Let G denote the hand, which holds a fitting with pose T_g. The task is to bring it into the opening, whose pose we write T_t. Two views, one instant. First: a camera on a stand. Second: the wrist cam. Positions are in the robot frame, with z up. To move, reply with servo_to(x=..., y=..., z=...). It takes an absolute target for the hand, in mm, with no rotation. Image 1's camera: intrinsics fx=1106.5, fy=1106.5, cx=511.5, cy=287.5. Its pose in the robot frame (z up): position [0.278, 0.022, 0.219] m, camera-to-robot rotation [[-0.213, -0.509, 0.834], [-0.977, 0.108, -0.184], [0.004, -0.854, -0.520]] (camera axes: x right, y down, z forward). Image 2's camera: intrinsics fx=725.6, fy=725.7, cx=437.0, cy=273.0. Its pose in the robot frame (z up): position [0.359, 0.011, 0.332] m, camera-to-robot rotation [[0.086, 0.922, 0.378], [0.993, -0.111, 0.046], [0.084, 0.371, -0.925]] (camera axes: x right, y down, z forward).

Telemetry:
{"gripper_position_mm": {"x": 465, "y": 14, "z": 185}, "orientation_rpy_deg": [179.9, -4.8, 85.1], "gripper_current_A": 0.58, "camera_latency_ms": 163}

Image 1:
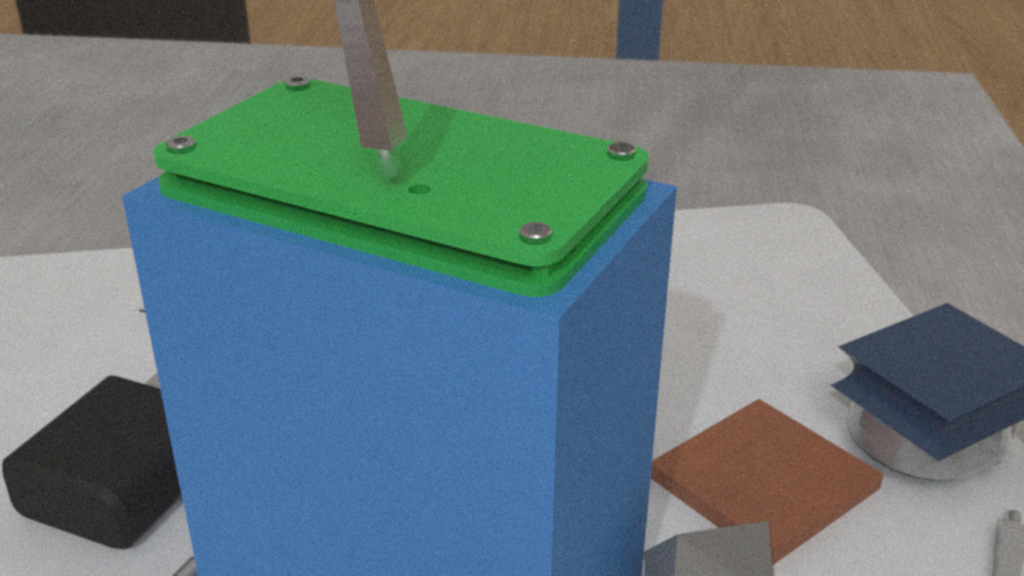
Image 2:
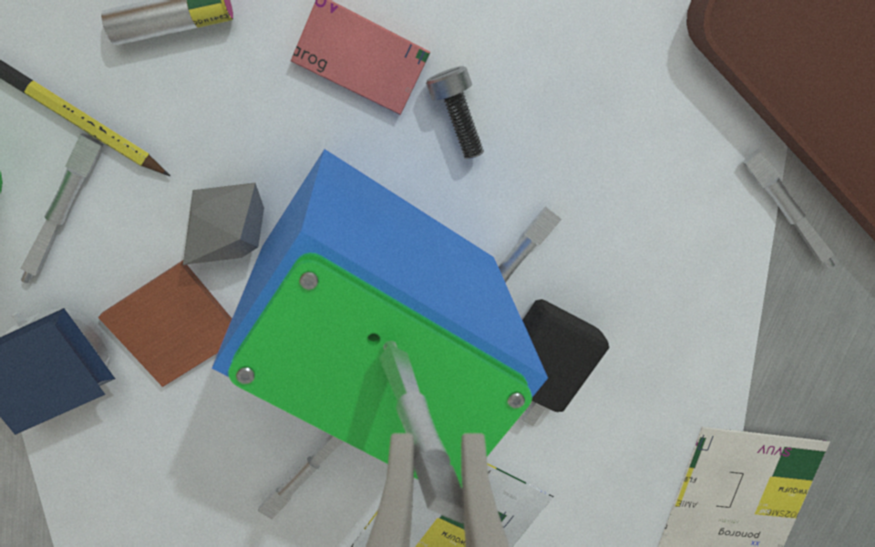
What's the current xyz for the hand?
{"x": 465, "y": 14, "z": 185}
